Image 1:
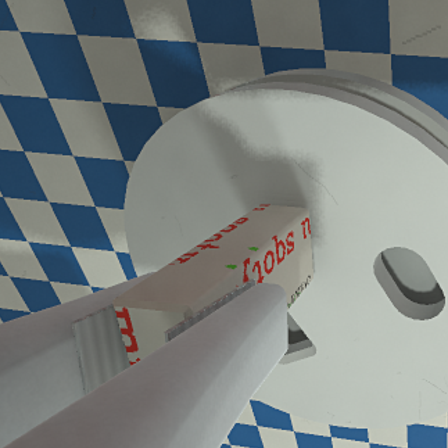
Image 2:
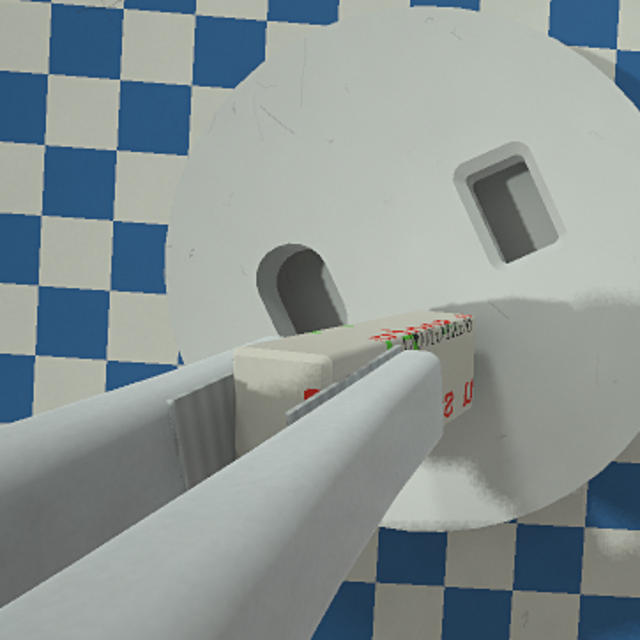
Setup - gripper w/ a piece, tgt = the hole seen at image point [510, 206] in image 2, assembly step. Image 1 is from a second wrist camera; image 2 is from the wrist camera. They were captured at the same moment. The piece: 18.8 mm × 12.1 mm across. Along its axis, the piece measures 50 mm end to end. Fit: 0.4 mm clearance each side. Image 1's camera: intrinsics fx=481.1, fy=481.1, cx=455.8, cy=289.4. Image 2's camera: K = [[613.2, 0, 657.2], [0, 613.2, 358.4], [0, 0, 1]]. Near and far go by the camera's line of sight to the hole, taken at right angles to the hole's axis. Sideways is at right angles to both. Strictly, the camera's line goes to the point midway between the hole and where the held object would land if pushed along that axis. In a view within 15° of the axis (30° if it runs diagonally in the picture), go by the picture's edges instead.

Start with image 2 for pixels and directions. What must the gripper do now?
Tilt the piece's rear end 9° up in the image, pivoting on its tip. Roll it 29° counterclockwise, as seen from its rear end. Shift the piece 33.1 mm up in the image and 0.9 mm closer to the camera. Then slide it straight in.
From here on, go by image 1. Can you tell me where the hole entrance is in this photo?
(275, 331)
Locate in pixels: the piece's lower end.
(288, 242)
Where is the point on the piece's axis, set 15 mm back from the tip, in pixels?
(261, 266)
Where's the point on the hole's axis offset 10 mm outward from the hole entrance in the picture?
(258, 354)
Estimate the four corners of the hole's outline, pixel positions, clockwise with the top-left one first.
(237, 311), (270, 298), (311, 350), (279, 360)
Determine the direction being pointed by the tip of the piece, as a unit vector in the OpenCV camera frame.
[0.08, -0.44, 0.89]
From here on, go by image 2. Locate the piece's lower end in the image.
(445, 359)
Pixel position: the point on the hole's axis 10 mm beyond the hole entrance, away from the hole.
(498, 194)
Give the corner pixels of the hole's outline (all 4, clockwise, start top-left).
(460, 174), (519, 148), (559, 238), (501, 264)
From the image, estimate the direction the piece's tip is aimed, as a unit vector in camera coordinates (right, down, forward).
[0.05, -0.17, 0.98]
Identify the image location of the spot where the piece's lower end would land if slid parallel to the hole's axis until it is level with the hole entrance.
(448, 359)
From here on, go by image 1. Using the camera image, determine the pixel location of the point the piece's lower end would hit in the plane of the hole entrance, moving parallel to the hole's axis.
(291, 238)
